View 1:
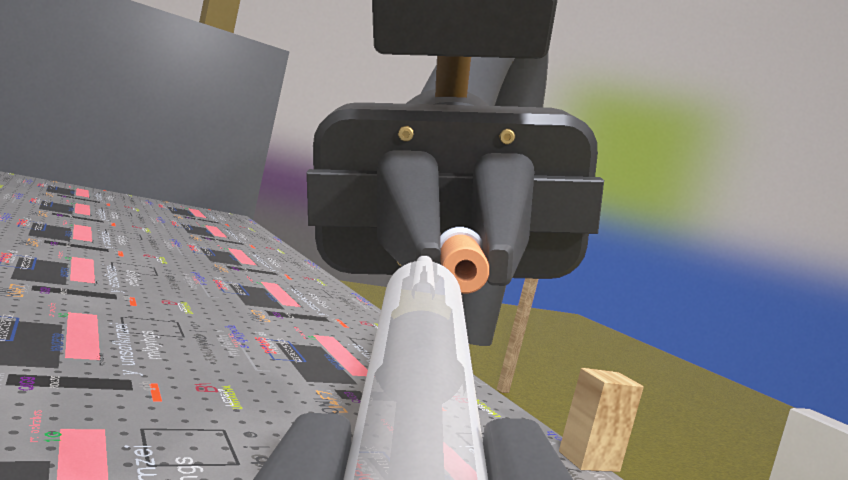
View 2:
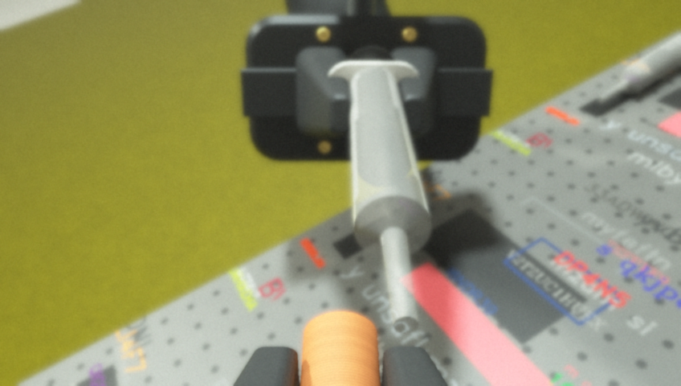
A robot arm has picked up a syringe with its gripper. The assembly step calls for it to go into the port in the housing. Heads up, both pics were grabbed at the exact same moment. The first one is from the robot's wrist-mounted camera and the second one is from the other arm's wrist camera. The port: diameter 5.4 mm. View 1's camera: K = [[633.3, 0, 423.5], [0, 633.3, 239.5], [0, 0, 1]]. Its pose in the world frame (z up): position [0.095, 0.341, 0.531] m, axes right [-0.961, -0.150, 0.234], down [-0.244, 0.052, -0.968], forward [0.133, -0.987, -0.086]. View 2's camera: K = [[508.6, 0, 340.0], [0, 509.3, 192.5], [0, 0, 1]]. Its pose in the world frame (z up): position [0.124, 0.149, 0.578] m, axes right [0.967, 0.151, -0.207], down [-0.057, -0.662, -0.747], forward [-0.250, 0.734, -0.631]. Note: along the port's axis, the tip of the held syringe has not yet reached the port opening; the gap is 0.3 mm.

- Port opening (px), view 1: x=465, y=270
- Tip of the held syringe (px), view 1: x=424, y=263
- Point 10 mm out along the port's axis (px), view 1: x=468, y=279
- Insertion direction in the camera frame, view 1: [0.00, -0.14, 0.99]
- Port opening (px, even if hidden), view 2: x=340, y=333
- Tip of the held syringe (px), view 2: x=405, y=325
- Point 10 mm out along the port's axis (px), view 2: x=340, y=284
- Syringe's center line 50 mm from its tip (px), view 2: x=383, y=165
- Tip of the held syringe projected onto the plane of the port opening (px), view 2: x=406, y=327
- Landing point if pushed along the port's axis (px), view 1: x=424, y=263
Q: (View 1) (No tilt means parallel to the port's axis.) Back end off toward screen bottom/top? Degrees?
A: Toward screen bottom, 5°
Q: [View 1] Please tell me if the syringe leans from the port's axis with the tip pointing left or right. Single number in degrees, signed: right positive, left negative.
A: +1
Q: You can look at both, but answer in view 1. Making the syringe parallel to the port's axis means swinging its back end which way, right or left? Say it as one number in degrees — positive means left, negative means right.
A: -1
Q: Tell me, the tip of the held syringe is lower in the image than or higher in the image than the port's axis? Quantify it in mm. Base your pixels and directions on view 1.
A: Higher, 1.8 mm
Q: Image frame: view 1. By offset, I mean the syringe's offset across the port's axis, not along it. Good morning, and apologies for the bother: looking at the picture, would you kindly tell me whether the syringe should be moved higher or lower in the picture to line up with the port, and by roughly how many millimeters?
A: Lower, by 1.8 mm
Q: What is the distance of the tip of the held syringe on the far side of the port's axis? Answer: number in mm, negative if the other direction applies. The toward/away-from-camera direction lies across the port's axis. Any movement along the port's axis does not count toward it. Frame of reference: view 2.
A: -0.7
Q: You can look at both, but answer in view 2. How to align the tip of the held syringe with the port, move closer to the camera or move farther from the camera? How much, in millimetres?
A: Farther, 0.7 mm
